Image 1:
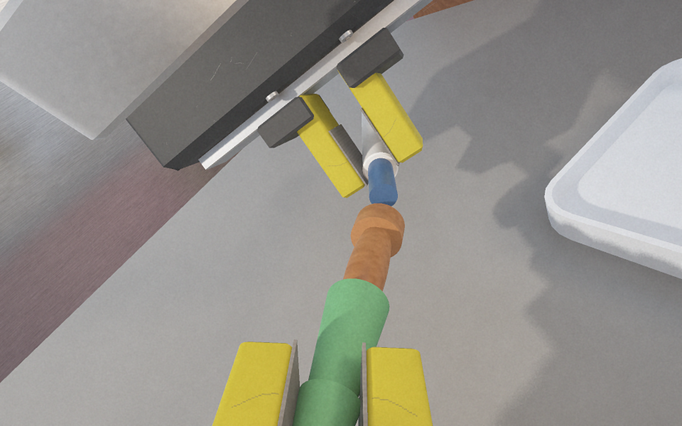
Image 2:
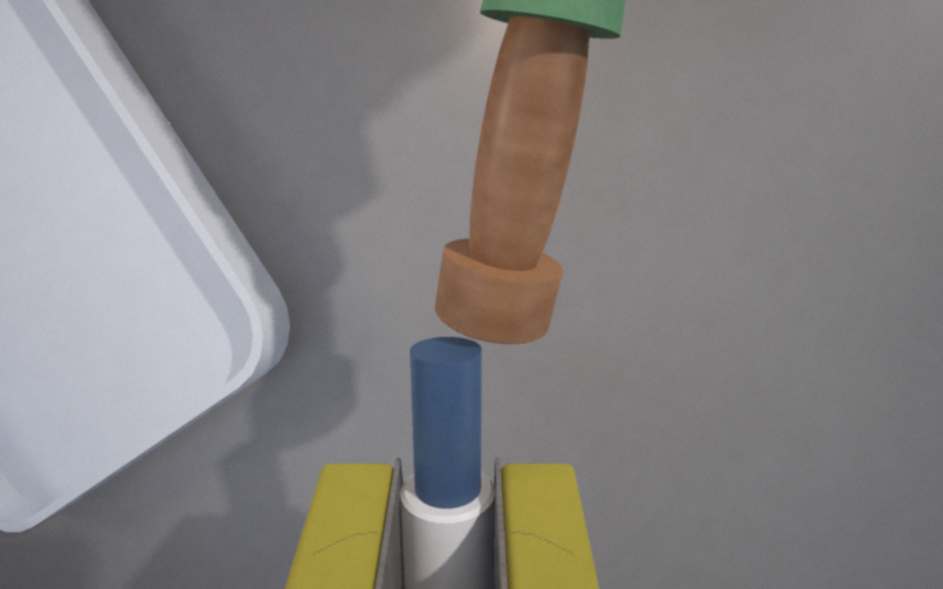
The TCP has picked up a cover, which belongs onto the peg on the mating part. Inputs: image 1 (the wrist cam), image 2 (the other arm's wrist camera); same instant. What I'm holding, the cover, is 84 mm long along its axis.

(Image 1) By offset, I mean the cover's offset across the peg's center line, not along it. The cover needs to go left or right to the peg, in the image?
Right
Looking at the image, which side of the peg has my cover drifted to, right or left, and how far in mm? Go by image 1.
Left, 2.0 mm
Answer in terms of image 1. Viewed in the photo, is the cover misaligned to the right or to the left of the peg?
Left
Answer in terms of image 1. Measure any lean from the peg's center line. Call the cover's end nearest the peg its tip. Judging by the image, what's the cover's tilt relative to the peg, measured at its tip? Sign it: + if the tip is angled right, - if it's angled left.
11.5°
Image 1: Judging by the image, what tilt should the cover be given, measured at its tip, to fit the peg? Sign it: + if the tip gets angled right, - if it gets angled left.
-11.5°
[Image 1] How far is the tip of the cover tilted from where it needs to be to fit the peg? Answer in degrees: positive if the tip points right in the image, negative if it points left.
+11.5°
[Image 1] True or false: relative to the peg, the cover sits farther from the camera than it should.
True
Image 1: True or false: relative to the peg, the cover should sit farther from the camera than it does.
False
